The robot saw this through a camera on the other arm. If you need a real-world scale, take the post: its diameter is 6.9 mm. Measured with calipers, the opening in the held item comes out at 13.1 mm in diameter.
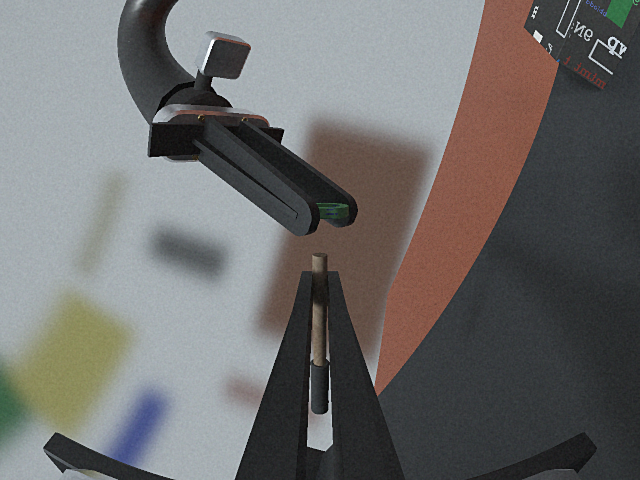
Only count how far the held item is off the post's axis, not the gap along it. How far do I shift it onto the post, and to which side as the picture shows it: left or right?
2.4 mm to the left
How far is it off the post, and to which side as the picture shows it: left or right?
2.4 mm to the right
